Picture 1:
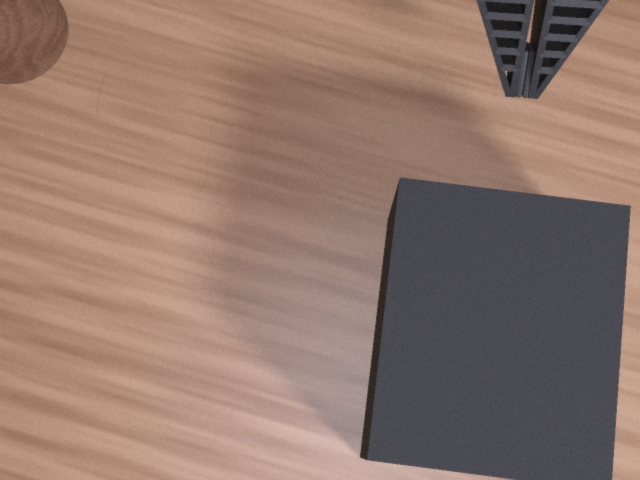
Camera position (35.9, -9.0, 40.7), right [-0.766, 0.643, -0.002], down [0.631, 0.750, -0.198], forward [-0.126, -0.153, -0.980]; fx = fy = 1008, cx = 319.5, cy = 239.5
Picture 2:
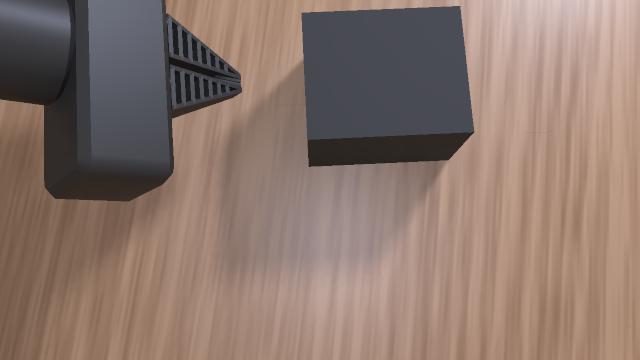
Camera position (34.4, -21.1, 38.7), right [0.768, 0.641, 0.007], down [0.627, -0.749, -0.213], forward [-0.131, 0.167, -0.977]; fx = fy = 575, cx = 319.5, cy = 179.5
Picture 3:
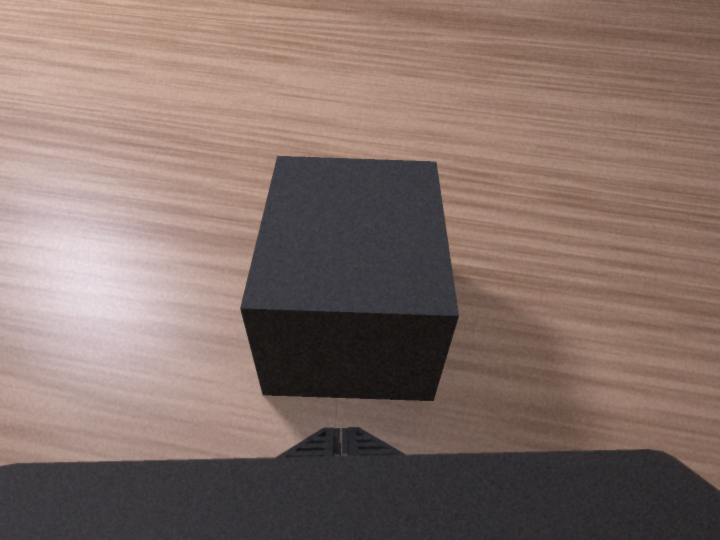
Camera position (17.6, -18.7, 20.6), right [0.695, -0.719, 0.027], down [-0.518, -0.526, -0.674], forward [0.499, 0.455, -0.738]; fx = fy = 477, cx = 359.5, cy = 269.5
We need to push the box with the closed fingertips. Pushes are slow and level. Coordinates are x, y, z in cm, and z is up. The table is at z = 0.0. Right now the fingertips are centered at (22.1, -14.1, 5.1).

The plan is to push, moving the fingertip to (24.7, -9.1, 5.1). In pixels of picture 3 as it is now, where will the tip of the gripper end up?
(302, 313)

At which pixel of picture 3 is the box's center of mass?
(352, 274)

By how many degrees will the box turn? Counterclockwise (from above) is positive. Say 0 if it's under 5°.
-7

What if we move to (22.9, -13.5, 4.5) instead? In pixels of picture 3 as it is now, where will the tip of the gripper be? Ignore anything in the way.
(344, 421)

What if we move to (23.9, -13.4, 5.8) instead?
(365, 383)

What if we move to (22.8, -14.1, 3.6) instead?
(354, 445)

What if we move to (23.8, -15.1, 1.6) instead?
(390, 465)
